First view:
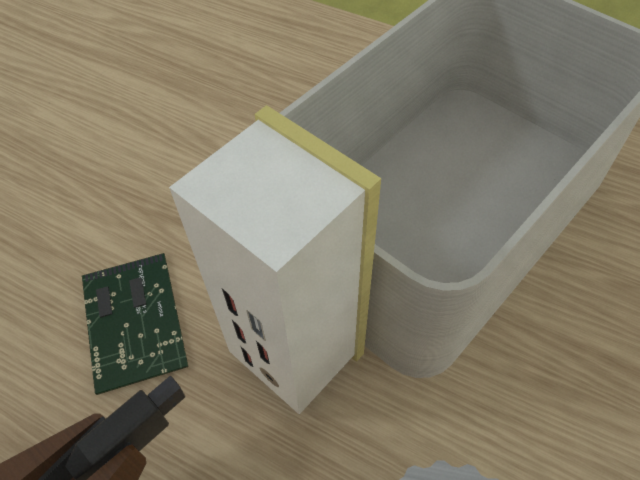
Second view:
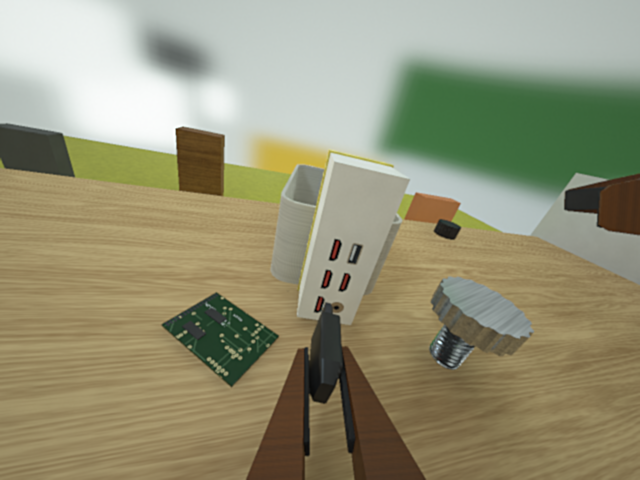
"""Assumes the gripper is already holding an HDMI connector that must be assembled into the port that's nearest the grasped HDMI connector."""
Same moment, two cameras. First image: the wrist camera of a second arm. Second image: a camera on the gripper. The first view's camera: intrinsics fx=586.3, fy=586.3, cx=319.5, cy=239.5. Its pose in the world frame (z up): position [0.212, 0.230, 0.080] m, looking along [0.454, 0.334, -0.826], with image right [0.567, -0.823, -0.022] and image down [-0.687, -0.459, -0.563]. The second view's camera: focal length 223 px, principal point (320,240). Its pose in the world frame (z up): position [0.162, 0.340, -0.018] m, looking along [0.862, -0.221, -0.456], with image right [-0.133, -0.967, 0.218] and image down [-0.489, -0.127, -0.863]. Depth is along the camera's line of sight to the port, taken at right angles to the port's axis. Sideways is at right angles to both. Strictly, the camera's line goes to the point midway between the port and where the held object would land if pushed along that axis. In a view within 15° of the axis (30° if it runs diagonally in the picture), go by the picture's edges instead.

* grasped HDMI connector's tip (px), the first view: (179,387)
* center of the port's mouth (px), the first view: (239,333)
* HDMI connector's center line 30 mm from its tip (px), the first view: (98,456)
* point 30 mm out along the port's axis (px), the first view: (170,399)
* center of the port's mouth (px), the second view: (327,279)
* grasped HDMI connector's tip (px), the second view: (325,312)
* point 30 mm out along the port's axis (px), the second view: (329,318)
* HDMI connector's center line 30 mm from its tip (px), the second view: (324,372)
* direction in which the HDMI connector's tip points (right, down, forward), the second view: [0.04, -0.46, 0.89]
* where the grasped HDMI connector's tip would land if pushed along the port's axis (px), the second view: (324,280)
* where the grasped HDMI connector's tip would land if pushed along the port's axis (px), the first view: (237,332)
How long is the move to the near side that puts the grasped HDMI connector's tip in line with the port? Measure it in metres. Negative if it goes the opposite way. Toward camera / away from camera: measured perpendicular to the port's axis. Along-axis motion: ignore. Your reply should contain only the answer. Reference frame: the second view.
0.0007
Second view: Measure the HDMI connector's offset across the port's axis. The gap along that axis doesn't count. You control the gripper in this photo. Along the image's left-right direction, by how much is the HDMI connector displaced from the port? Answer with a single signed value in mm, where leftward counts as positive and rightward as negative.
+1.6 mm
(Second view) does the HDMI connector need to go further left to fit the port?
no
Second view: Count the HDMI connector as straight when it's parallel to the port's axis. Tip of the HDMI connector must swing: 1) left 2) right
1
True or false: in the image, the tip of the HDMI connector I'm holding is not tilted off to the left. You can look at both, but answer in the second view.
True
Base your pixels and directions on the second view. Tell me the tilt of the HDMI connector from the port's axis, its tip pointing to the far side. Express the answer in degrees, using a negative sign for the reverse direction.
1.0
